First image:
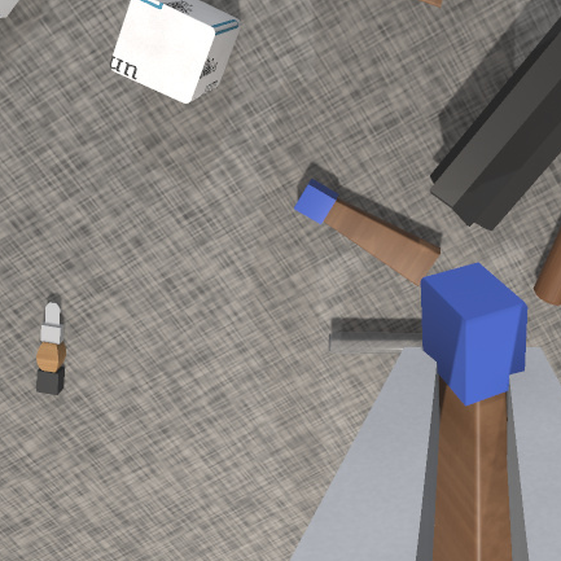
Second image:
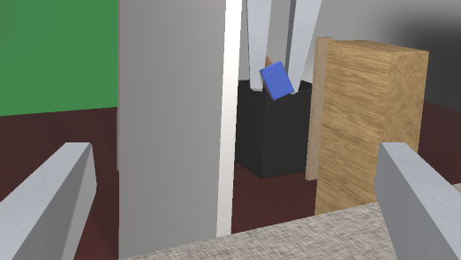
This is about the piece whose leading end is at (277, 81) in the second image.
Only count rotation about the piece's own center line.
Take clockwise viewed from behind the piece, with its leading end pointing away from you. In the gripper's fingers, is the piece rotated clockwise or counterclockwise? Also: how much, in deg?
Clockwise, 29°
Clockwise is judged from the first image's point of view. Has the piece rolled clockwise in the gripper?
No
